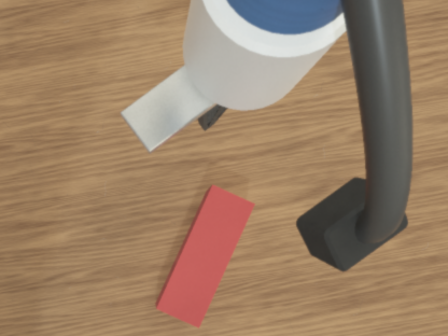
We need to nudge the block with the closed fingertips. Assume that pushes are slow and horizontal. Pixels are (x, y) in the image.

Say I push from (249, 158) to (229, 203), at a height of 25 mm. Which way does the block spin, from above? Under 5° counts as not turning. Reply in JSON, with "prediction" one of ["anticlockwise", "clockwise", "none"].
{"prediction": "none"}
